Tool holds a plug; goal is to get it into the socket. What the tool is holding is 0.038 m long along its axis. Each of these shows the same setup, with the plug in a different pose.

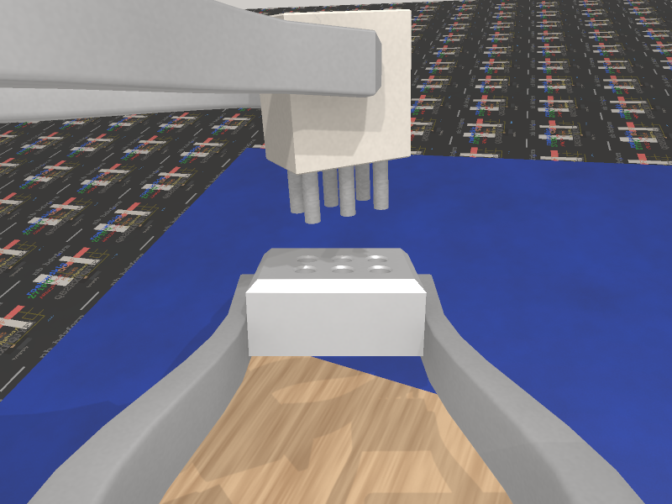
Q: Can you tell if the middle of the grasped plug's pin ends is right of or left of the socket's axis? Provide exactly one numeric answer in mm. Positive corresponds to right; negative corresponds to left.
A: -1

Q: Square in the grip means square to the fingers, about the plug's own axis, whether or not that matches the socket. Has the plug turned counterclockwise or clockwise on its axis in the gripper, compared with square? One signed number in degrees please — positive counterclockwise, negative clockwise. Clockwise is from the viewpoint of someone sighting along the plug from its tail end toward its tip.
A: -1

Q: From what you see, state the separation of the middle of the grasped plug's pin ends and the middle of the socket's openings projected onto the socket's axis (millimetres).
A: 12 mm

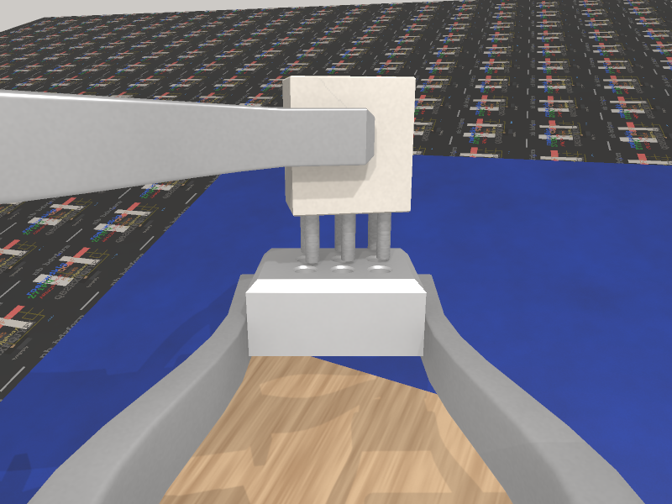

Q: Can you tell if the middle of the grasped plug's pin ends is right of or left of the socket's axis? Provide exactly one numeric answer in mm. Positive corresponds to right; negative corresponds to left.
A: 0

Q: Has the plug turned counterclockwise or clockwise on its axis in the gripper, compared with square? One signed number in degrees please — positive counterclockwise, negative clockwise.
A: 0

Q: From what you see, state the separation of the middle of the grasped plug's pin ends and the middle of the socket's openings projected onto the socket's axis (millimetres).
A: 1 mm
